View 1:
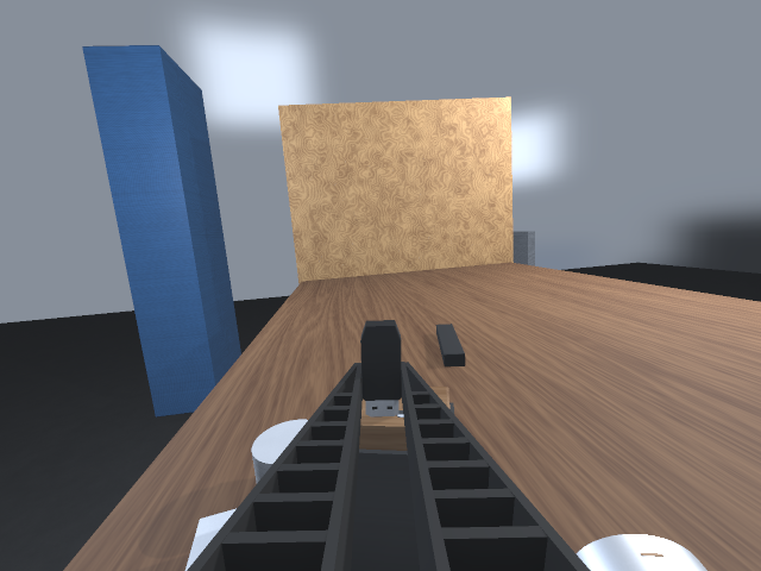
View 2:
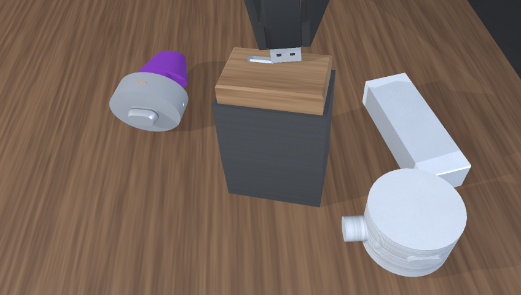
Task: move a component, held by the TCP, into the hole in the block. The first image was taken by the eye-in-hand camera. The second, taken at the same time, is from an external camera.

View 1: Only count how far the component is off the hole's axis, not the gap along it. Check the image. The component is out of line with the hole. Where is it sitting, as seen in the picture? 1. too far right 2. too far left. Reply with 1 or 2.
2
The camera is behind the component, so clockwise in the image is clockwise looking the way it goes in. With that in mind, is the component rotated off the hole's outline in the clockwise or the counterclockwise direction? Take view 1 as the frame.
It's rotated off in the counterclockwise direction.
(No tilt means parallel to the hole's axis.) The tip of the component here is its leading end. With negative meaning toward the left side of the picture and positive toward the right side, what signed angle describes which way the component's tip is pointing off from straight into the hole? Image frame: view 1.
-4°
